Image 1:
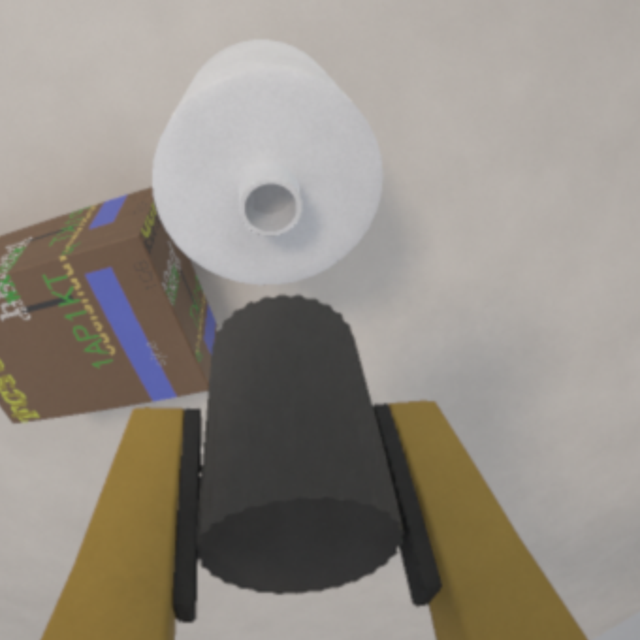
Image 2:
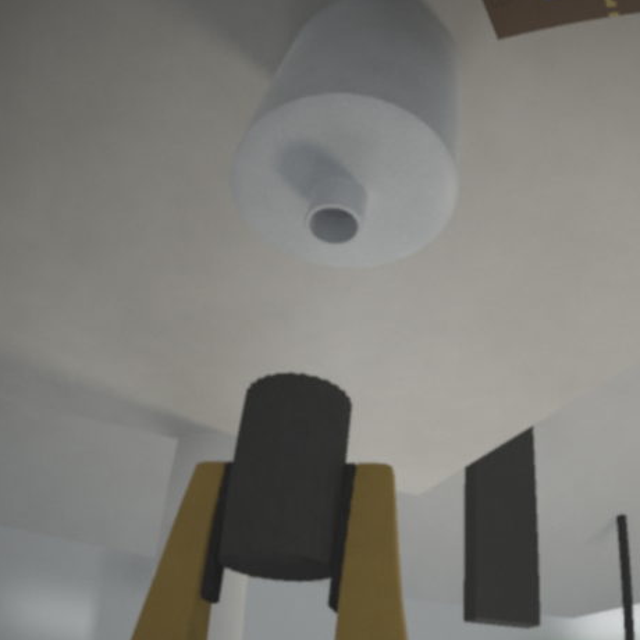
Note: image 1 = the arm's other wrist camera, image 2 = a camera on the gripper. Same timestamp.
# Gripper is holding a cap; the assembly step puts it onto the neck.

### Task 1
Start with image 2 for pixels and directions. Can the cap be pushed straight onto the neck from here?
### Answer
Yes. It's lined up and straight, so slide it straight on.

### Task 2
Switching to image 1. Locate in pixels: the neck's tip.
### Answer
[270, 208]

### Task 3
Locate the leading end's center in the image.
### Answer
[284, 354]

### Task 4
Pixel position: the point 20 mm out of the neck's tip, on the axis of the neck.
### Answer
[274, 251]

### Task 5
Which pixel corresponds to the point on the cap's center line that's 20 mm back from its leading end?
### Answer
[293, 465]

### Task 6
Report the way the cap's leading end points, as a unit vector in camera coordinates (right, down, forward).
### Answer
[0.01, -0.43, 0.90]

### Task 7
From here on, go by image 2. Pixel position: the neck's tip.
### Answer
[333, 226]

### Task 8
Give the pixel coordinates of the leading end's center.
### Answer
[298, 402]

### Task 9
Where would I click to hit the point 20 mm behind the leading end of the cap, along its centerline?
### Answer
[284, 503]

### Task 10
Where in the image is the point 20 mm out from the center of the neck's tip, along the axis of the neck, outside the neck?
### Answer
[320, 287]

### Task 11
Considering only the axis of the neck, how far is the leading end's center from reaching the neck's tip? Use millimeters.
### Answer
49 mm

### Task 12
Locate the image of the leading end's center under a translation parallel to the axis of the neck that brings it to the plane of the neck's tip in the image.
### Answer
[332, 224]

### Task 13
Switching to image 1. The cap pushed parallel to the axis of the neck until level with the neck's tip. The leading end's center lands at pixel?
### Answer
[270, 210]

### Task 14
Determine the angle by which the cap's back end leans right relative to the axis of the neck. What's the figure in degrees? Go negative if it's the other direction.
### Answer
0
